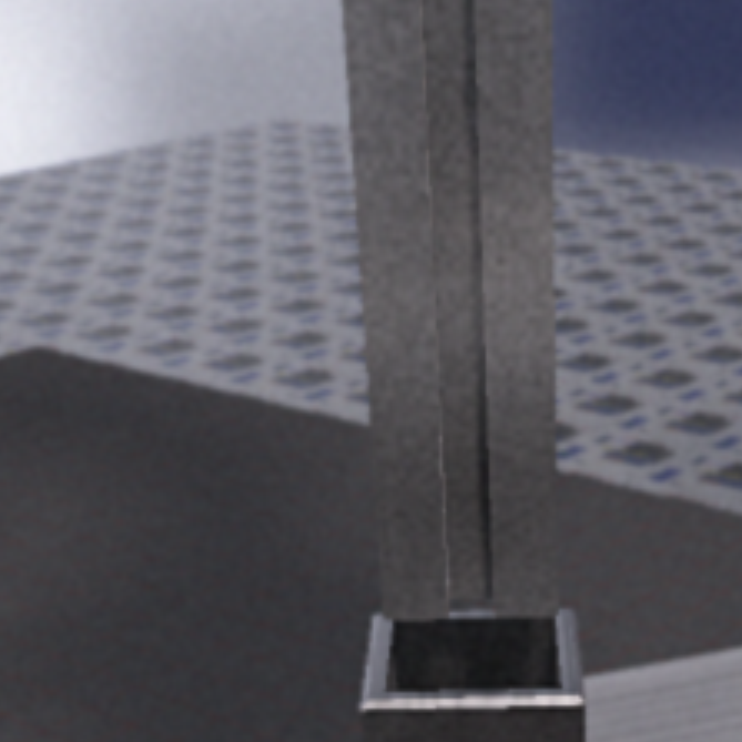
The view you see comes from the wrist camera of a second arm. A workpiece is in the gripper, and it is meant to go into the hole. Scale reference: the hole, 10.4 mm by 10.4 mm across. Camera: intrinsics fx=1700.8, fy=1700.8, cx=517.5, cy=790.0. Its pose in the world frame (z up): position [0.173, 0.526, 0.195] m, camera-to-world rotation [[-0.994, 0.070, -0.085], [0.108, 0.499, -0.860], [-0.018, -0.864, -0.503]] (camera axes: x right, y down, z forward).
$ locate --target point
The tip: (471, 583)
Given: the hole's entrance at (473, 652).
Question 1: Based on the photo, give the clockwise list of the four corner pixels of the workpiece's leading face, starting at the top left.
(391, 553), (552, 549), (558, 616), (383, 621)

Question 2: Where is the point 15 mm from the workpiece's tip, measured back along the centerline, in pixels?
(461, 333)

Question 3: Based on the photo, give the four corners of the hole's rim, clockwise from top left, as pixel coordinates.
(393, 619), (555, 615), (561, 688), (384, 692)

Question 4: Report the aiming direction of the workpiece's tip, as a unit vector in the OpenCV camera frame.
[0.02, 0.86, 0.51]

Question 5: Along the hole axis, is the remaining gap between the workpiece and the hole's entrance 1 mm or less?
no

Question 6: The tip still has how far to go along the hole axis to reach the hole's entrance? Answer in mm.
4.5 mm

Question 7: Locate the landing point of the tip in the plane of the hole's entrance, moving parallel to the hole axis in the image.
(473, 652)

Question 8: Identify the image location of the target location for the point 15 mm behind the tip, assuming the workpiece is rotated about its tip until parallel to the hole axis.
(463, 332)

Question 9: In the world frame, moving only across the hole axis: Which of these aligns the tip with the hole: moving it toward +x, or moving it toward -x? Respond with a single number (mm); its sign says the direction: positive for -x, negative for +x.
0.0

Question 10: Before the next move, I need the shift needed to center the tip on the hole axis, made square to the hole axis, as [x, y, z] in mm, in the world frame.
[0.0, 0.0, 0.0]

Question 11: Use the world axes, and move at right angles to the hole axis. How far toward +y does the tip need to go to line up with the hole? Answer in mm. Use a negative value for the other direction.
0.0

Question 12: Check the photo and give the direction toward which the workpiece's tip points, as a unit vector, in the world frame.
[0.00, 0.00, -1.00]
